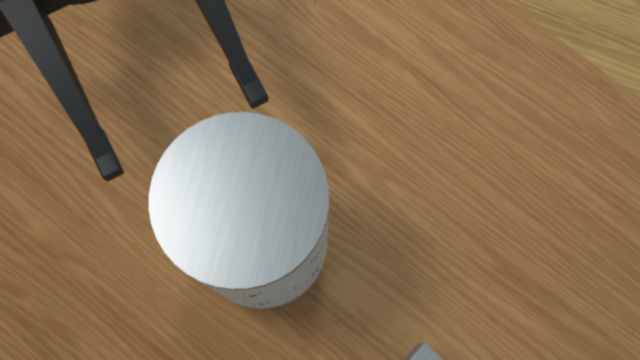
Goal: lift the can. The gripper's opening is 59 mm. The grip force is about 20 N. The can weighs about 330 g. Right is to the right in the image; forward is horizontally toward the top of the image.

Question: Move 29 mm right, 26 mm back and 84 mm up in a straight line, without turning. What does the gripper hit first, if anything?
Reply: Nothing
